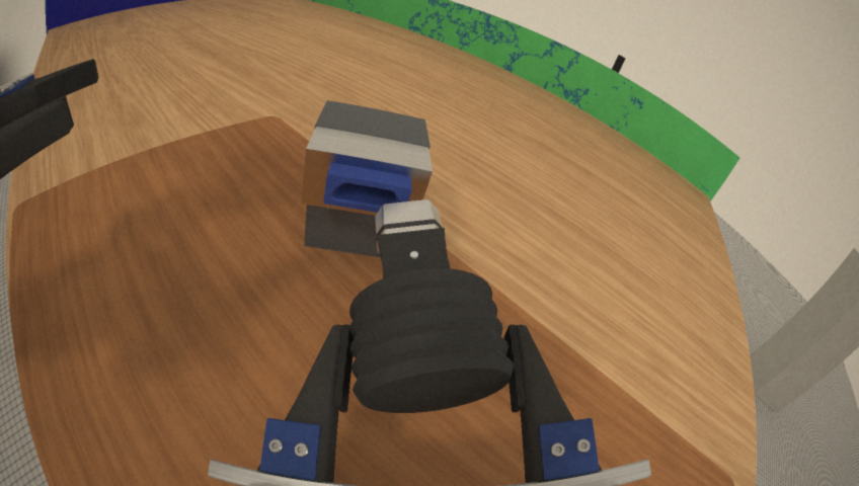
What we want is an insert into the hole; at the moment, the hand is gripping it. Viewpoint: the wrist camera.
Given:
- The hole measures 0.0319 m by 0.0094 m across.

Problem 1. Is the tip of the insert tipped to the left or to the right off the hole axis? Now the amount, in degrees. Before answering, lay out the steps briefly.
Tip at (406, 206)
50 mm back along its center line: (420, 300)
If it were straight, that would be at (410, 293)
The difference has a component of 10.8 px to the right
At about 2.8 px/mm, that's 10.8 / 2.8 = 3.9 mm
Its back end leans asin(3.9 / 50) = 4° that way, so its tip points to the left
Final answer: 4 degrees left

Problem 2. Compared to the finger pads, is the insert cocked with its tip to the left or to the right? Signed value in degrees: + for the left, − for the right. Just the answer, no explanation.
9

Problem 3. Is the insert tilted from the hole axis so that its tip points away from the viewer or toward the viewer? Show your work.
Tip at (406, 206)
50 mm back along its center line: (420, 300)
If it were straight, that would be at (410, 293)
The difference has a component of 8.0 px away from the viewer
At about 1.74 px/mm, that's 8.0 / 1.74 = 4.6 mm
Its back end leans asin(4.6 / 50) = 5° that way, so its tip points toward the viewer
Final answer: Toward

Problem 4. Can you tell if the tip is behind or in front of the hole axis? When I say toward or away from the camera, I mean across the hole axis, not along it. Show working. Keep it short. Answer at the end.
Tip at (406, 206), hole at (366, 196)
Gap along the axis ≈ 5.5 mm
Pushed straight in, it lands at (405, 199)
Its miss has a component of 2.7 px away from the viewer
Scale that way ≈ 1.75 px/mm
Offset = 2.7 / 1.75 = 1.5 mm
Final answer: Behind

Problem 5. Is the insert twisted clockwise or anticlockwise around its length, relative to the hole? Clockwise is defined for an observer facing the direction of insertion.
Anticlockwise

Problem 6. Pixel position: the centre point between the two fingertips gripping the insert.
(429, 331)

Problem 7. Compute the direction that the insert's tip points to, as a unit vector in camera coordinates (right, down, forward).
[-0.15, -0.75, 0.65]

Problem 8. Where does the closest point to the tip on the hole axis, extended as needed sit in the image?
(366, 203)
